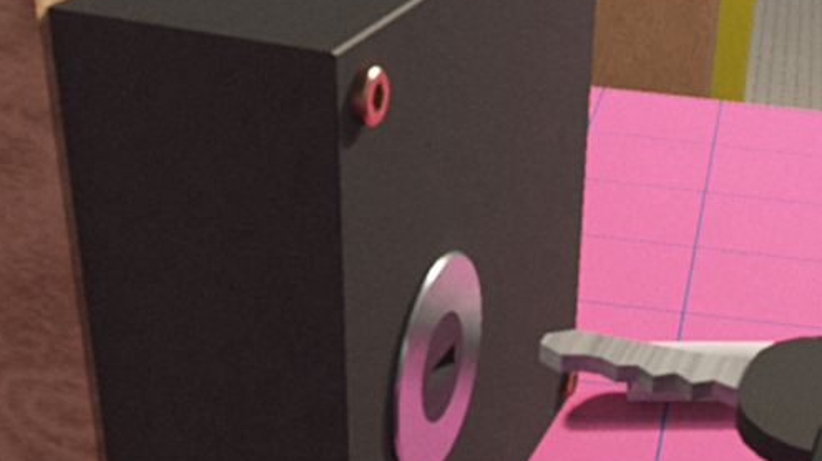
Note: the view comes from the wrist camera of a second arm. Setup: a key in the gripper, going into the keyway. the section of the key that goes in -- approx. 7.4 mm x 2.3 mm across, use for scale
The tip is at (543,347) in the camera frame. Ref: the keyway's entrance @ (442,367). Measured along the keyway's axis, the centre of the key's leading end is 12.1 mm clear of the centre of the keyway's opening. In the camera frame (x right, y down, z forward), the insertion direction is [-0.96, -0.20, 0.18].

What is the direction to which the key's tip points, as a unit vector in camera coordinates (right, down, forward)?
[-0.96, -0.20, 0.18]
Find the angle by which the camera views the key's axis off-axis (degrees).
75°
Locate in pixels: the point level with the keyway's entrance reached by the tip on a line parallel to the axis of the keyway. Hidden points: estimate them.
(443,328)
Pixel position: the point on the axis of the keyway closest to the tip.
(540,386)
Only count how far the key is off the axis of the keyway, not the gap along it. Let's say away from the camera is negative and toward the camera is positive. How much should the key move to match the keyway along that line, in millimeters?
-2.3 mm
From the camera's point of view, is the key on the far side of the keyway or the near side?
The near side
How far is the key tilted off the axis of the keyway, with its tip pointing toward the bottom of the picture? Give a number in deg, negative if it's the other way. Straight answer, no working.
0
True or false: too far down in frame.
False
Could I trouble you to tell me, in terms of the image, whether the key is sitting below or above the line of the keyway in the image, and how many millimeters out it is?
Above, 4.5 mm
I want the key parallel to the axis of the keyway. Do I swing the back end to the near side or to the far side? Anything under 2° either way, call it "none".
none
